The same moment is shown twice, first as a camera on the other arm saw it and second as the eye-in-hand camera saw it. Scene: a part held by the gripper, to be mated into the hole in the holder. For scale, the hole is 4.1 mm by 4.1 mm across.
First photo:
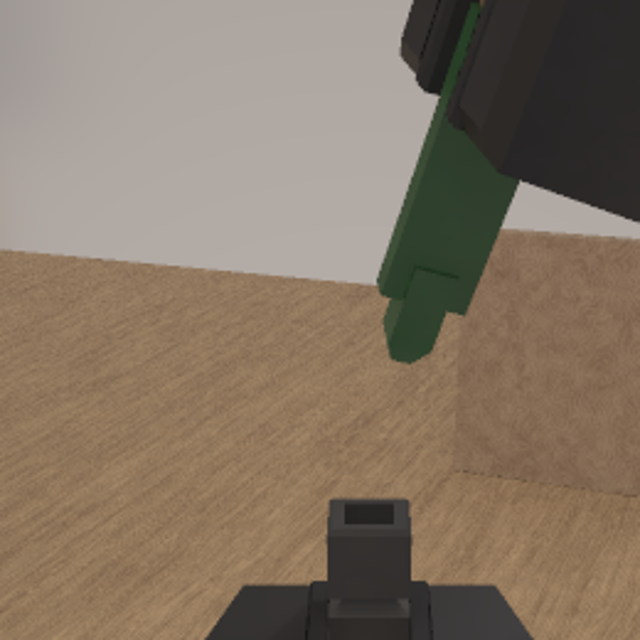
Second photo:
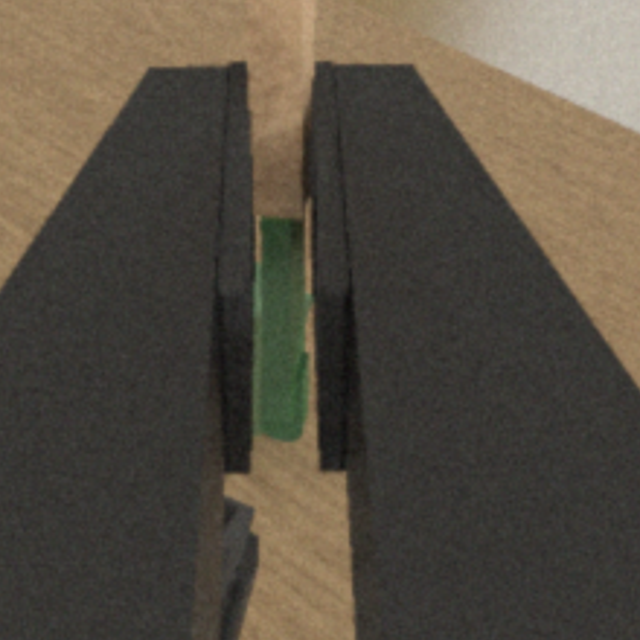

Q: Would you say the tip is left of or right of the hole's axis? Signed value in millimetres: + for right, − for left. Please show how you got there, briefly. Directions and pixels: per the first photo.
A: Tip at (399, 356), hole at (369, 513)
Gap along the axis ≈ 11.7 mm
Pushed straight in, it lands at (397, 489)
Its miss has a component of 27.8 px right
Scale that way ≈ 11.82 px/mm
Offset = 27.8 / 11.82 = 2.4 mm
Answer: 2.4
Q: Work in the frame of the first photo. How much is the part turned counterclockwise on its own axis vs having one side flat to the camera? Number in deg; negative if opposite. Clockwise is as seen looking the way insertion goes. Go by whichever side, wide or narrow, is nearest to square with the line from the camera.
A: 19
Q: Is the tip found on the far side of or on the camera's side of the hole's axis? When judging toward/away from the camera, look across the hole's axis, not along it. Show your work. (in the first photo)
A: The first photo: tip at (399, 356), hole at (369, 513)
The second photo: tip at (285, 434), hole at (211, 509)
Let g be the gap along the axis, d the offset away from the first photo's camera, and s the offset to the right in the first photo
s ≈ 2.3 mm
In the first photo it looks 12.6 mm out along the axis: 0.91 g + 0.42 d - 0.01 s = 12.6
In the second photo it looks 4.4 mm across the axis (right is positive): 0.98 d - 0.2 s = 4.4
Solving: g = 11.6 mm, d = 5.0 mm
Answer: far side
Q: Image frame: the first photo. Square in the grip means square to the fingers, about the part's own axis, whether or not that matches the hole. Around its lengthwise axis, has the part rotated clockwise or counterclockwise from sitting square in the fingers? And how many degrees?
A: clockwise, 10 degrees
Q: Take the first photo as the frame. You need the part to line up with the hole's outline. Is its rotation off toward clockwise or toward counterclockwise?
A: It's off toward counterclockwise.
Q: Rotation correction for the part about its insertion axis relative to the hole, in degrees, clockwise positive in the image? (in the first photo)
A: +10
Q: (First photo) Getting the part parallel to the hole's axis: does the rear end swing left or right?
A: left
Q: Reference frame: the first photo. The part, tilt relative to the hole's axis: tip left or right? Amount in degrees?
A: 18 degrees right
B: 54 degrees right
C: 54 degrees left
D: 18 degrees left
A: D
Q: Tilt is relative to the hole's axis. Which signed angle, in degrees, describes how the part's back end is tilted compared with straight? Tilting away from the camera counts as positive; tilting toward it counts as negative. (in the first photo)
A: -10°
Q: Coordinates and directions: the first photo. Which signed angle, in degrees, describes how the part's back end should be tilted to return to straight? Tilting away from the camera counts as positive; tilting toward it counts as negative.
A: +10°
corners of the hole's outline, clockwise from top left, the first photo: (344, 503), (393, 503), (394, 524), (344, 524)
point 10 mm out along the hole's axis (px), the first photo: (369, 396)
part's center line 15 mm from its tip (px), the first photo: (466, 177)
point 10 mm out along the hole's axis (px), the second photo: (238, 417)
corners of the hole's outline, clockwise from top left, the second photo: (198, 490), (238, 507), (223, 530), (182, 512)
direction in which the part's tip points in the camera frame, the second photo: [0.00, 0.85, 0.52]
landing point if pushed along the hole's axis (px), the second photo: (251, 544)
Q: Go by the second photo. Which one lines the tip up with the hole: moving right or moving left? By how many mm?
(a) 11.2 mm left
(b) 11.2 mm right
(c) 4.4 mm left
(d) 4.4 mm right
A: c
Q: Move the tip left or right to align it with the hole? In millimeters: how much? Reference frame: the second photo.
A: left, 4.4 mm
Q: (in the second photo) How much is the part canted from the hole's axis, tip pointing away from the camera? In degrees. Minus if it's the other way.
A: 16
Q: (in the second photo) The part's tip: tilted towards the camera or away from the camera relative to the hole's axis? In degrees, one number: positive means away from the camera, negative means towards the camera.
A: 16
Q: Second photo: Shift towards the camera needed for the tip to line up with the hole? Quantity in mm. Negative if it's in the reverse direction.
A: -3.2
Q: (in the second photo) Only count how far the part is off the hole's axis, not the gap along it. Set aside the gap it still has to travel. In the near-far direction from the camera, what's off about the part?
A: It's too near the camera.
